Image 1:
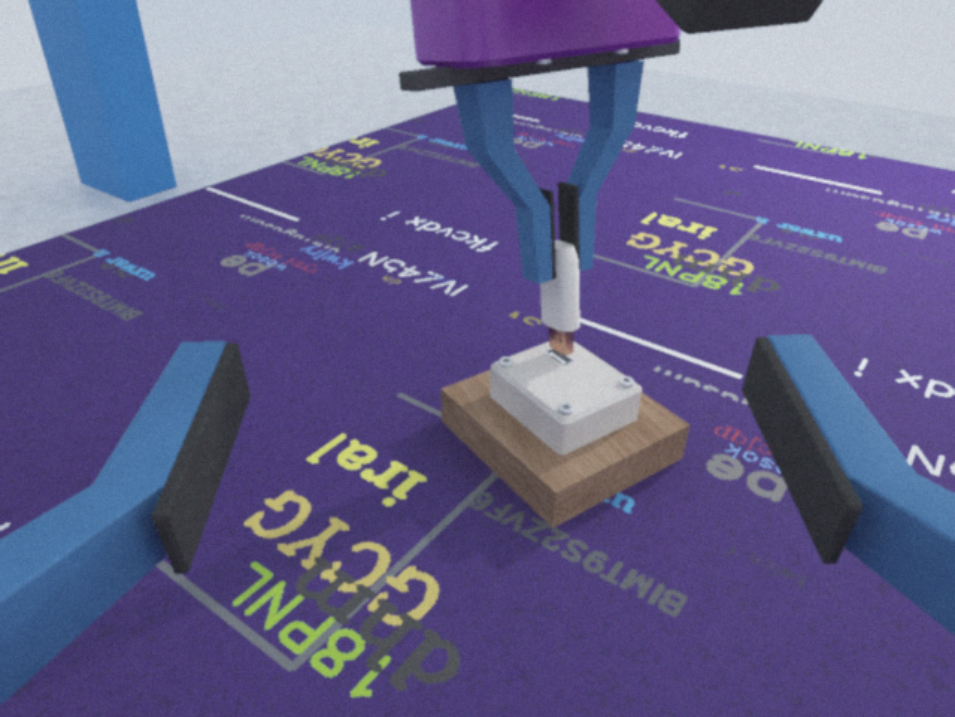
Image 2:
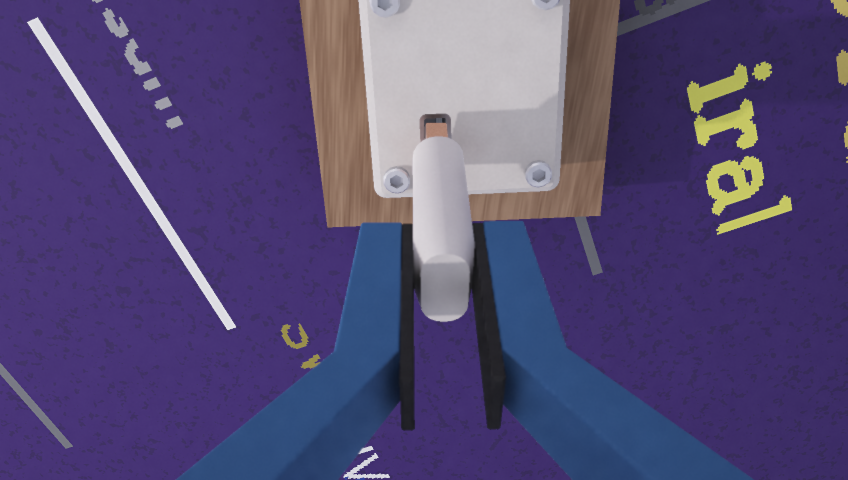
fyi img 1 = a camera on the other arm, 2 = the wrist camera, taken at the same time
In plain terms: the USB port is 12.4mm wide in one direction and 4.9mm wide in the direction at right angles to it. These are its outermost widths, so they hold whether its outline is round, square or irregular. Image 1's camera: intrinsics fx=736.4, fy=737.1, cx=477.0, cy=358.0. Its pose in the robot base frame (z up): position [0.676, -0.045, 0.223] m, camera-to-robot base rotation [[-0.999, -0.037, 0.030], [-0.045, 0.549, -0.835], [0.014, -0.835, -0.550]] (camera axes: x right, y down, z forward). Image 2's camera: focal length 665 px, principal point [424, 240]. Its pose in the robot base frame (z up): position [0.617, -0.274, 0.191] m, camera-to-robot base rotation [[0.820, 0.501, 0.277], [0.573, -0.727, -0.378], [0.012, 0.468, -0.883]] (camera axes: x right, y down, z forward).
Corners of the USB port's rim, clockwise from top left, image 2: [423, 118], [446, 117], [447, 170], [426, 171]
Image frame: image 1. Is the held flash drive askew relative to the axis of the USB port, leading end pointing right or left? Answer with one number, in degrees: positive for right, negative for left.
6
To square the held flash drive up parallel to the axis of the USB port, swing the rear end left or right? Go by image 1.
Right
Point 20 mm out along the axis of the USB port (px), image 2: [438, 179]
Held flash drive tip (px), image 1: [561, 350]
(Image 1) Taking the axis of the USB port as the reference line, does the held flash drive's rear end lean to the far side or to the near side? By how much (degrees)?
7° to the far side
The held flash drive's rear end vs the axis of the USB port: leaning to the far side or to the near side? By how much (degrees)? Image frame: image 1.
7° to the far side
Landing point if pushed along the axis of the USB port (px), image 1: [560, 356]
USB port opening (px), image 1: [559, 355]
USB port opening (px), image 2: [436, 145]
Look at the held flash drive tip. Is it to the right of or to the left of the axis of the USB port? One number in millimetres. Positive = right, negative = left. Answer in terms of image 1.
0.5
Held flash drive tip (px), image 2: [435, 147]
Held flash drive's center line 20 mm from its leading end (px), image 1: [560, 306]
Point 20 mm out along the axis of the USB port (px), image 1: [563, 315]
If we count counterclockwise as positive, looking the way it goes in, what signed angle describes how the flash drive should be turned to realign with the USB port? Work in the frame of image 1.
2°
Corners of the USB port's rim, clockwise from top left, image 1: [546, 351], [554, 347], [573, 360], [564, 364]
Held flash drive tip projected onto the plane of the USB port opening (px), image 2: [435, 142]
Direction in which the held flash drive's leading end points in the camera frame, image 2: [-0.02, -0.61, 0.80]
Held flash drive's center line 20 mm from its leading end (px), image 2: [439, 197]
